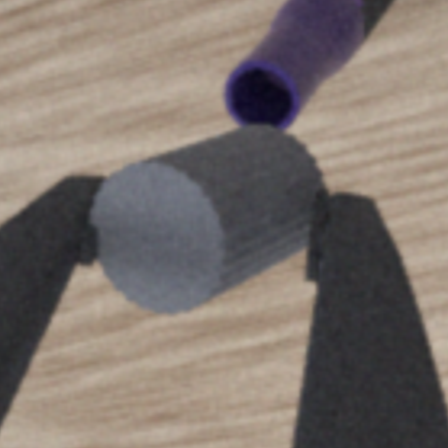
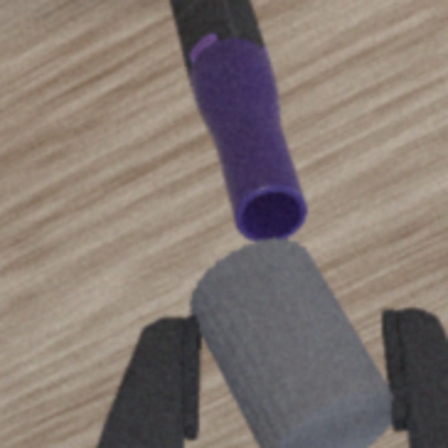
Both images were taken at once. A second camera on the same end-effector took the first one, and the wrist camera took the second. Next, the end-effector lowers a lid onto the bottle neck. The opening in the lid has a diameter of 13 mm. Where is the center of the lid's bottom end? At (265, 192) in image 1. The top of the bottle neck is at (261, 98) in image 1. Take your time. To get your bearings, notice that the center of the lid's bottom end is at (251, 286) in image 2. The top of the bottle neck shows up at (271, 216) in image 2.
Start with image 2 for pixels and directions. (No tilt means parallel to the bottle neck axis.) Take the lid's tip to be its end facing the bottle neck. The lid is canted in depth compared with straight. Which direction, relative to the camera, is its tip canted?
Toward the camera
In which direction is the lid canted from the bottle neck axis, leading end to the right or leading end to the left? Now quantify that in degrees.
Left, 12°
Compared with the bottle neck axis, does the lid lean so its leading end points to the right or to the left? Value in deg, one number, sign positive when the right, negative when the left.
-12
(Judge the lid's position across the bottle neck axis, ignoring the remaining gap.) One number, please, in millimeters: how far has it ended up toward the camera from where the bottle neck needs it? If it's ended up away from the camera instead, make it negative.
+6.4 mm
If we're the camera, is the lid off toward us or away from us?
toward us
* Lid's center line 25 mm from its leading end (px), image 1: (164, 235)
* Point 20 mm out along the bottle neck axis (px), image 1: (220, 148)
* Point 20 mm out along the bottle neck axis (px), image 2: (297, 305)
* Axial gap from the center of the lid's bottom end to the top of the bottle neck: 20.2 mm
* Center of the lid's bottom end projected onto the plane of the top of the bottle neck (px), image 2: (227, 194)
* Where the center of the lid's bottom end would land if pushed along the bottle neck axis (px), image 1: (302, 139)
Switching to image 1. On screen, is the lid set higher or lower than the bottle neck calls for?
lower
